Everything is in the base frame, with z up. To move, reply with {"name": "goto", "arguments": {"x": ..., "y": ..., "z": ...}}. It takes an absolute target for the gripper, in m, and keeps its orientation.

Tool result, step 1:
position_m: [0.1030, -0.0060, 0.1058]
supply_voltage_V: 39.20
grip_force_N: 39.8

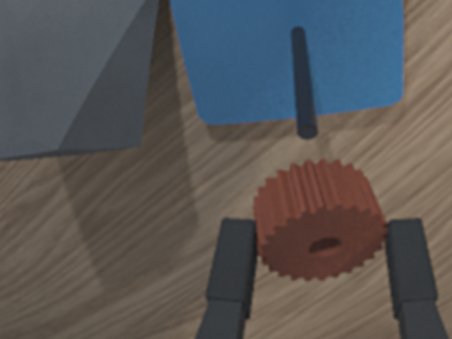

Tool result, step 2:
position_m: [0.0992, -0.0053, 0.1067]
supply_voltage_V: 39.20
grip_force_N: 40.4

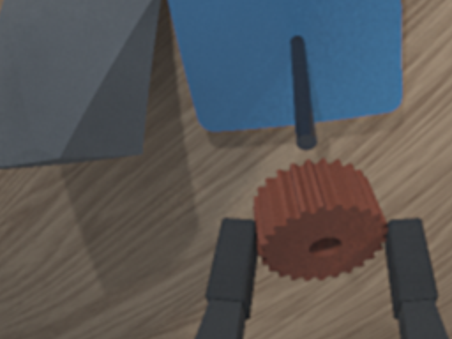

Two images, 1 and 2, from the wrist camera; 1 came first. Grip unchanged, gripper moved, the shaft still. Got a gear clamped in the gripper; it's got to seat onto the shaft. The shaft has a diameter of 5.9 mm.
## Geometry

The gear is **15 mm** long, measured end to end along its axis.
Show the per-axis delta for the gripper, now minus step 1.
[-0.0038, 0.0007, 0.0009]
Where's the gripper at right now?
[0.0992, -0.0053, 0.1067]
